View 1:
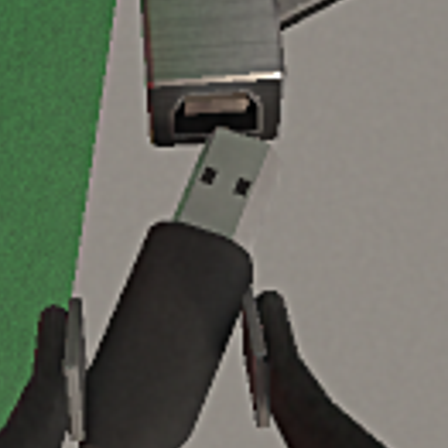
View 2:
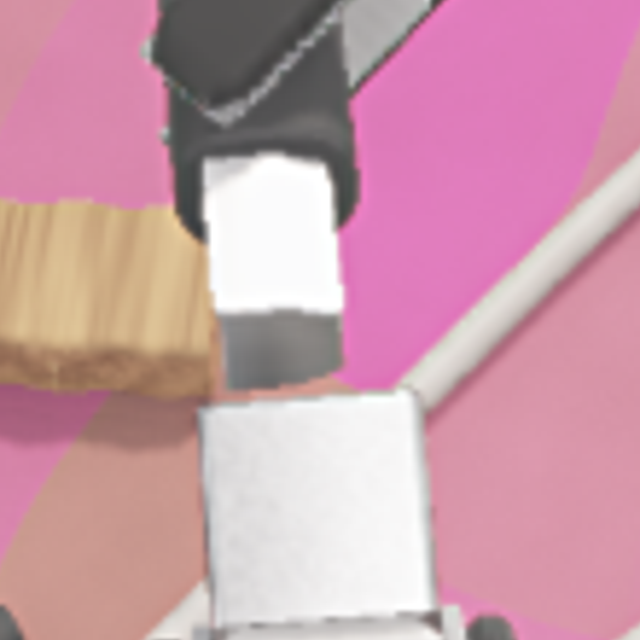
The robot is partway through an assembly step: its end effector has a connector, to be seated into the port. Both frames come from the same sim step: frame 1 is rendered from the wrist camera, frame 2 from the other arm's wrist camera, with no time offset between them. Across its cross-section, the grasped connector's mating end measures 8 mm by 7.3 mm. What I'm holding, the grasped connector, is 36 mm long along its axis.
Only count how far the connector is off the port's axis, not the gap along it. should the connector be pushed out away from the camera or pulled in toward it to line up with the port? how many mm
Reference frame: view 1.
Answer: pulled in toward the camera, 1.4 mm
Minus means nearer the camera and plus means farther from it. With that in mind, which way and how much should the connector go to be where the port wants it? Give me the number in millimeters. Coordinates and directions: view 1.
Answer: -1.4 mm
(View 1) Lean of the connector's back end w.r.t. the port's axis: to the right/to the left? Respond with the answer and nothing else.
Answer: left
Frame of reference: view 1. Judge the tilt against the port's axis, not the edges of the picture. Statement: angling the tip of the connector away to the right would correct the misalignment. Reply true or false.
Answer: false
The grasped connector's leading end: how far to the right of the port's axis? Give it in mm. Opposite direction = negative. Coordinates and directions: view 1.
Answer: 2.6
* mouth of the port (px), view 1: [216, 113]
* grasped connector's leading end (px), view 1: [245, 150]
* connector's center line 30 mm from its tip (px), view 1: [136, 412]
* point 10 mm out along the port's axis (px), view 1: [224, 200]
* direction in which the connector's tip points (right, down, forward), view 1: [0.37, -0.85, 0.37]
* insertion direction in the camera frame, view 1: [-0.06, -0.90, 0.43]
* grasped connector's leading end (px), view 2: [282, 349]
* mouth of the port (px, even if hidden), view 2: [309, 419]
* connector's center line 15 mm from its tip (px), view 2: [263, 159]
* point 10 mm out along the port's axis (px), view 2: [296, 257]
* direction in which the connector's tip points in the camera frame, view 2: [0.08, 0.82, -0.57]
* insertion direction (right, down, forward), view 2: [0.08, 0.98, -0.17]
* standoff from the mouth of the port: 3.8 mm
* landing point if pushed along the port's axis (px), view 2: [287, 411]
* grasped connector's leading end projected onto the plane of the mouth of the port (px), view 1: [241, 118]
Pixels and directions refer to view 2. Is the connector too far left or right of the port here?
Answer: left
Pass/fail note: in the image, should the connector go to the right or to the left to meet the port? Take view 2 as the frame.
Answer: To the right
